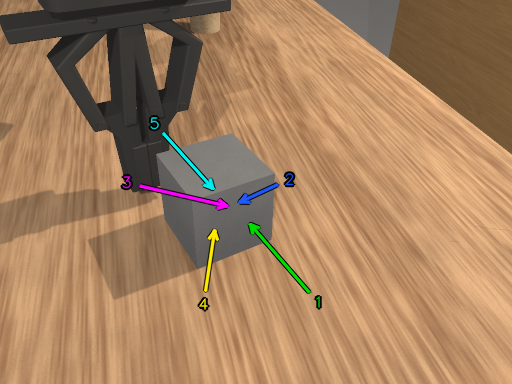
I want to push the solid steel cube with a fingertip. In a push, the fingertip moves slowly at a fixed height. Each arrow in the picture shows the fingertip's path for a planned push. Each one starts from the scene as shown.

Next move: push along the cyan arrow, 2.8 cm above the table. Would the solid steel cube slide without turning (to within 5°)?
Yes.

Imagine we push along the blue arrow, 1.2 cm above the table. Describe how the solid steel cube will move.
It slides along with almost no turn.

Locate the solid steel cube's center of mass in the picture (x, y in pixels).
(215, 198)
